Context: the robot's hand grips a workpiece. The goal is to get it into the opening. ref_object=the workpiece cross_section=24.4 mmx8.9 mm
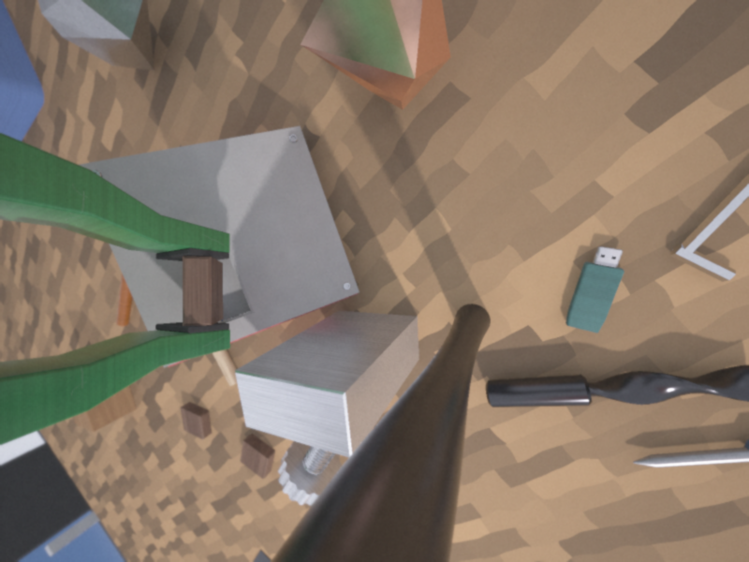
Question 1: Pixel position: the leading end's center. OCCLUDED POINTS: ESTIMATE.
[211, 291]
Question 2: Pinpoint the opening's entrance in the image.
[224, 287]
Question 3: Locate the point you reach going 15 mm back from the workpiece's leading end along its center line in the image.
[203, 291]
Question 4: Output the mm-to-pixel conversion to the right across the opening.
2.4
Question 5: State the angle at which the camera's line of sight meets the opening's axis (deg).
6.7
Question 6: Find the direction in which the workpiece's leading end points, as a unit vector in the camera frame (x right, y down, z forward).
[-0.32, 0.00, 0.95]
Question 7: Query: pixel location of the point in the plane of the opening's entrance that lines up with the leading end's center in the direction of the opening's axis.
[214, 291]
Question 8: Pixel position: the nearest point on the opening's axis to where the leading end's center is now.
[221, 286]
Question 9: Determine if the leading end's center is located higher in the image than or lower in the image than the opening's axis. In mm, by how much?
1.9 mm lower
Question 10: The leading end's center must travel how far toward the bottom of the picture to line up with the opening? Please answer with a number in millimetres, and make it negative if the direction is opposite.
-1.9
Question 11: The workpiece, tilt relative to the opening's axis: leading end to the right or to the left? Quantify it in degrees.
1.9° right
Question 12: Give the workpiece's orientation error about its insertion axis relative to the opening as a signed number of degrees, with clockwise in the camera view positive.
20.0°
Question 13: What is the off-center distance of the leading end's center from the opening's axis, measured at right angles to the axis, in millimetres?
4.3
